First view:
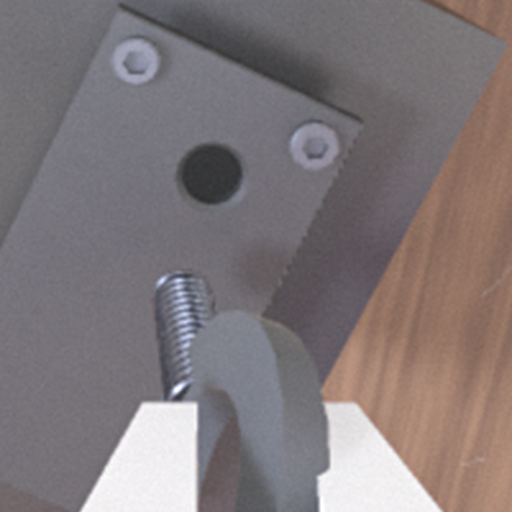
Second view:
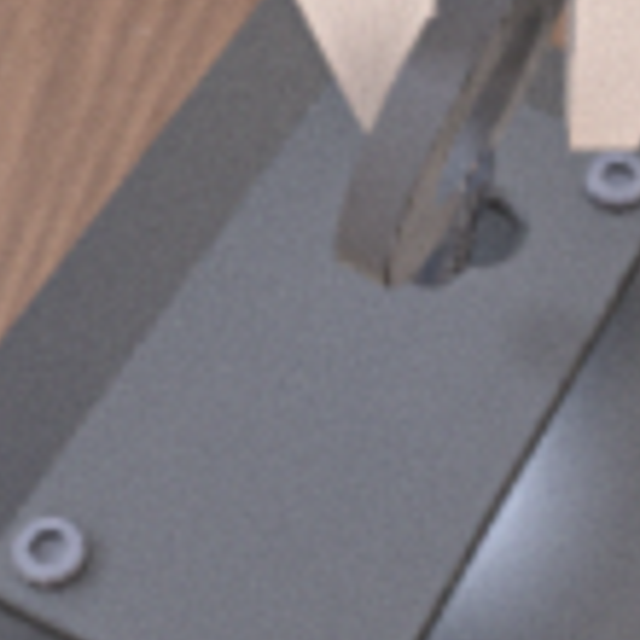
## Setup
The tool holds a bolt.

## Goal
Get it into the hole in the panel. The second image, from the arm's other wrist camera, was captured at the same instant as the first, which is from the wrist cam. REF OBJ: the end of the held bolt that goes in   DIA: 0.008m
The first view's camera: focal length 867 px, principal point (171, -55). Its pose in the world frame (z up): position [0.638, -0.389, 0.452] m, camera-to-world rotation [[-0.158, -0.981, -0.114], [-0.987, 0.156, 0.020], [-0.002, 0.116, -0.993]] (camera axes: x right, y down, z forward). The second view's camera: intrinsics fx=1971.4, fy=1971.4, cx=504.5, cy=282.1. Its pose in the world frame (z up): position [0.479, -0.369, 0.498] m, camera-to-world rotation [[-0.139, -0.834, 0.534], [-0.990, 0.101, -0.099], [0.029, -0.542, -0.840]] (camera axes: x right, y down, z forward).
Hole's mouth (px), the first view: (212, 177)
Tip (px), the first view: (181, 294)
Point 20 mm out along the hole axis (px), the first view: (220, 242)
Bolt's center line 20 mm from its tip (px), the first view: (202, 414)
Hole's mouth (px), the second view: (477, 224)
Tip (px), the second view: (428, 250)
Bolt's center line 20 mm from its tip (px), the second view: (450, 150)
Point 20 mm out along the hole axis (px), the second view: (481, 101)
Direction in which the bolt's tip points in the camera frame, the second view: [-0.13, 0.40, 0.91]
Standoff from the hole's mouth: 11.5 mm
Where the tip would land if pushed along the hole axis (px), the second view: (428, 316)
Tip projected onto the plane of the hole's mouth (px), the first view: (180, 252)

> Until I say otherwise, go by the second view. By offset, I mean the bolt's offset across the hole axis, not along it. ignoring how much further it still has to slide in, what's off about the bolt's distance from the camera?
it's too close

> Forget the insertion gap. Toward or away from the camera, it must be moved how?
Away from the camera

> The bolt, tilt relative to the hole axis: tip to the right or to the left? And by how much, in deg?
6° left

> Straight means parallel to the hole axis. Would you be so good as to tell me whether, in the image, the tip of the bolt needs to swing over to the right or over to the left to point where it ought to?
It needs to swing 6° over to the right.

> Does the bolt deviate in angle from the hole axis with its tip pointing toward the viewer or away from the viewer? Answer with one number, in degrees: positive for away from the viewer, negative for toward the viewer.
9

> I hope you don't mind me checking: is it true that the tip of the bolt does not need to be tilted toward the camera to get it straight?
No

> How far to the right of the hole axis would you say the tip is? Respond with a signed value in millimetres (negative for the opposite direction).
-4.7

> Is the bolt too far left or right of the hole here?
left

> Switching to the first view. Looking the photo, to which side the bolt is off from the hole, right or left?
Left

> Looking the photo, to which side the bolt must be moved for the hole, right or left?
Right
